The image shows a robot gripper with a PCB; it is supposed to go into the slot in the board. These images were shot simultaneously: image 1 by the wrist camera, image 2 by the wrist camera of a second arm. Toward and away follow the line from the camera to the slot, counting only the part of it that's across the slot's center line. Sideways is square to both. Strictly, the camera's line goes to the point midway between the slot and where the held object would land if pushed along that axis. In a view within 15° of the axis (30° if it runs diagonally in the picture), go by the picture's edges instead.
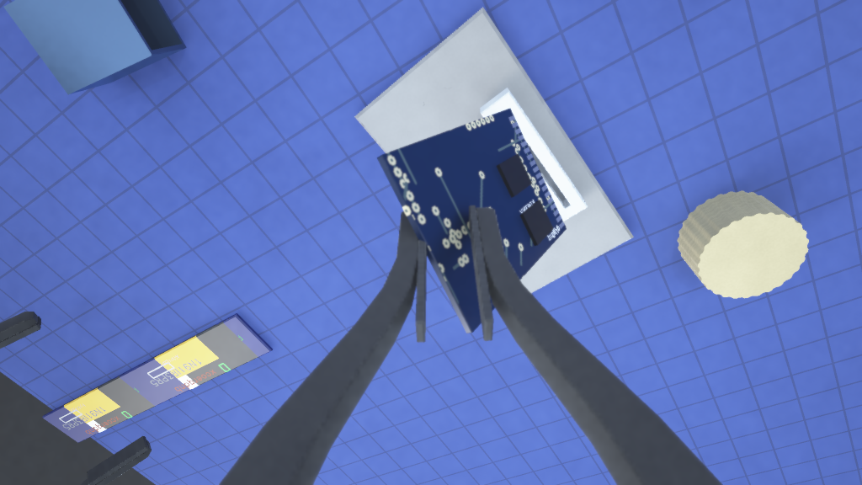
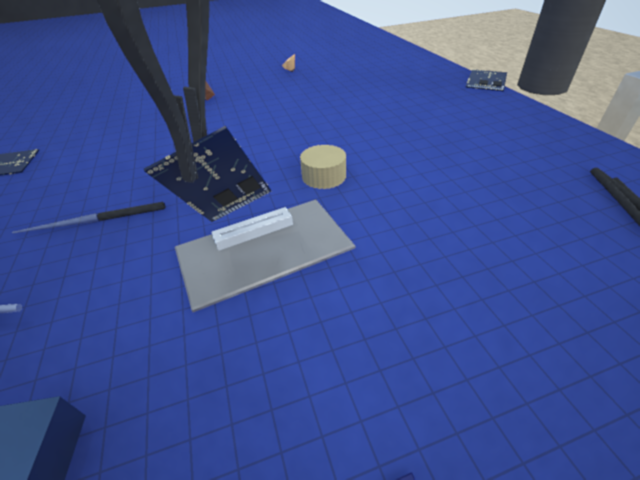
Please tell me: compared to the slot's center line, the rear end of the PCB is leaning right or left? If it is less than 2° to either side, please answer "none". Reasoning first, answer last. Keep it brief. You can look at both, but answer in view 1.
Tip at [537, 170]
50 mm back along its center line: [449, 230]
If it were straight, that would be at [570, 261]
The difference has a component of 103.0 px left
At about 4.95 px/mm, that's 103.0 / 4.95 = 20.8 mm
Its rear end leans asin(20.8 / 50) = 25° that way, so its tip points right
So: left

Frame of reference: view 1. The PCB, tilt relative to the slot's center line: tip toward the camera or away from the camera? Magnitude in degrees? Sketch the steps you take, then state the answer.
Tip at [537, 170]
50 mm back along its center line: [449, 230]
If it were straight, that would be at [570, 261]
The difference has a component of 54.2 px toward the camera
At about 4.29 px/mm, that's 54.2 / 4.29 = 12.6 mm
Its rear end leans asin(12.6 / 50) = 15° that way, so its tip points away from the camera
So: away, 15°

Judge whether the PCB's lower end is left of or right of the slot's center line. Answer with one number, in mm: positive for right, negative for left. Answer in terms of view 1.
-0.7

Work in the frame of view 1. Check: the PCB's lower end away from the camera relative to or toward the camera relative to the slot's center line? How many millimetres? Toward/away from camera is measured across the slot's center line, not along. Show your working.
View 1: tip at [537, 170], slot at [536, 162]
View 2: tip at [241, 205], slot at [252, 223]
Let g be the gap along the axis, d the offset away from view 1's camera, and s the offset to the right in view 1
s ≈ -0.7 mm
In view 1 it looks 2.1 mm out along the axis: 0.37 g + 0.93 d + 0.01 s = 2.1
In view 2 it looks 11.2 mm out along the axis: 0.78 g - 0.03 d + 0.63 s = 11.2
Solving: g = 14.8 mm, d = -3.6 mm
So: toward, 3.6 mm

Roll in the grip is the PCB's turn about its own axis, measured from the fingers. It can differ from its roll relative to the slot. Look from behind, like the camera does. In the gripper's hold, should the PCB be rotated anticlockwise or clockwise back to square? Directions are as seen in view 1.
It should be rotated clockwise by 30 degrees.

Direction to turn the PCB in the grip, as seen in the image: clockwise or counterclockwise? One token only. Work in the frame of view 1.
clockwise

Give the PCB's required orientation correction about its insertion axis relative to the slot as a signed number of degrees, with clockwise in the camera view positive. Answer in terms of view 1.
-5°
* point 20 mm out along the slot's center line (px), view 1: [545, 186]
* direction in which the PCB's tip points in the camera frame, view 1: [0.55, -0.37, 0.75]
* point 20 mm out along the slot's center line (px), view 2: [246, 196]
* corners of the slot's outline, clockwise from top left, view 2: [219, 233], [281, 212], [283, 214], [220, 235]
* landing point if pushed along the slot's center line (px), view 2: [246, 225]
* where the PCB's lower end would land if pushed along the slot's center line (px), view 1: [530, 153]
